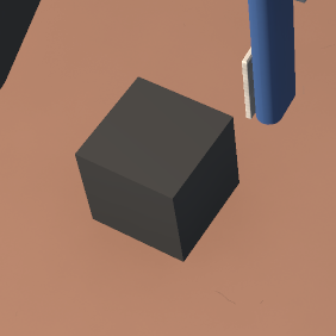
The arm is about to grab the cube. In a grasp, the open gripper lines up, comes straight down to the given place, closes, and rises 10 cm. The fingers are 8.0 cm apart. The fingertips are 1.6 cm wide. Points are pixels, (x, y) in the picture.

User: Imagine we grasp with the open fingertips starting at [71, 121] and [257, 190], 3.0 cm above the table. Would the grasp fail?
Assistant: No.
